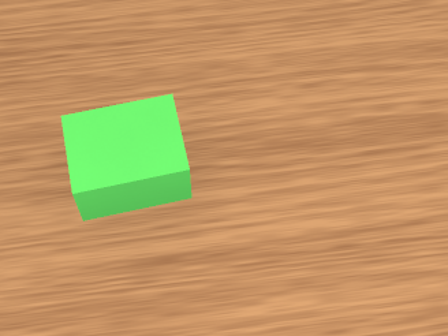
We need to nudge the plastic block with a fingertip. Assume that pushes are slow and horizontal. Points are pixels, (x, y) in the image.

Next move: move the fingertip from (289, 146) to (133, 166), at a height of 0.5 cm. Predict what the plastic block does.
It slides along with almost no turn.
